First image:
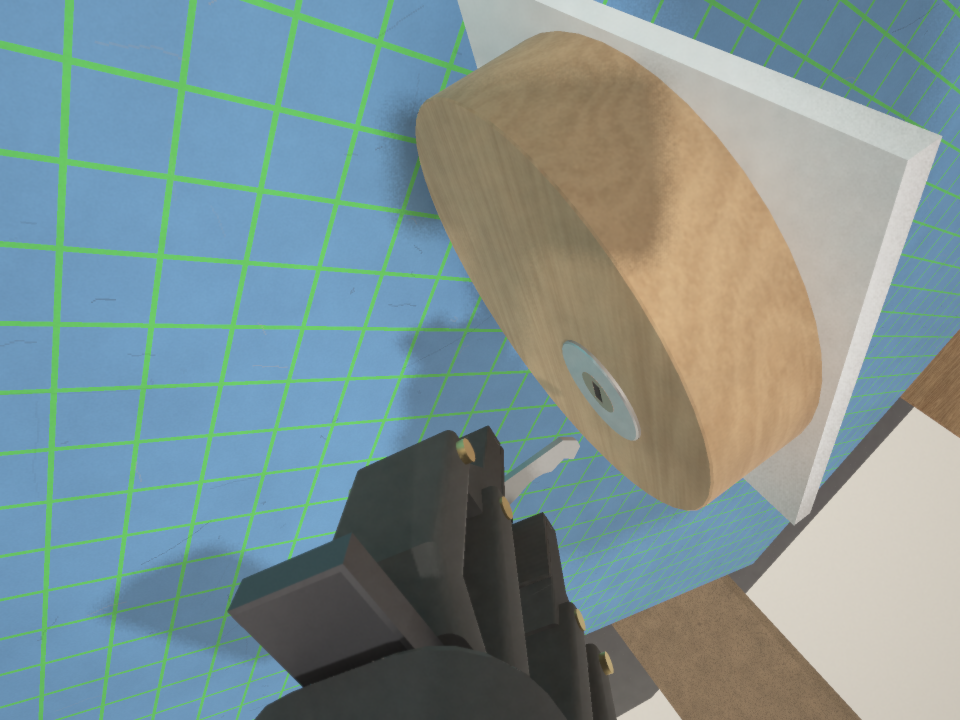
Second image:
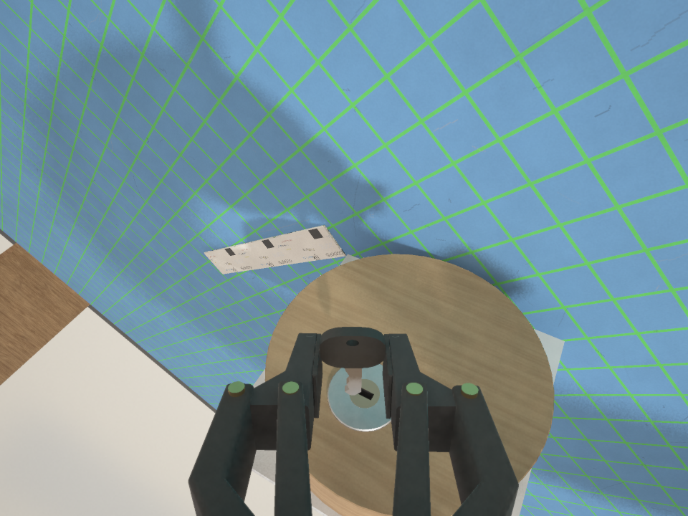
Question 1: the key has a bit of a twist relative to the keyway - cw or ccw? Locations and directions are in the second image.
ccw
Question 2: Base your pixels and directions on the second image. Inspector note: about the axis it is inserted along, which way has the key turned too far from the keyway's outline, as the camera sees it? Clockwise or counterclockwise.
counterclockwise
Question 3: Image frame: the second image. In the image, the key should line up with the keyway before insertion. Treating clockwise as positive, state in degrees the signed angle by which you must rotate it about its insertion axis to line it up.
+28°
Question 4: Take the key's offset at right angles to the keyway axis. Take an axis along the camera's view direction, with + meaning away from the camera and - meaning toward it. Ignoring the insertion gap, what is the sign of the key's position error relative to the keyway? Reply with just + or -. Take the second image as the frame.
-
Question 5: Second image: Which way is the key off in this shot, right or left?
It's off to the left.
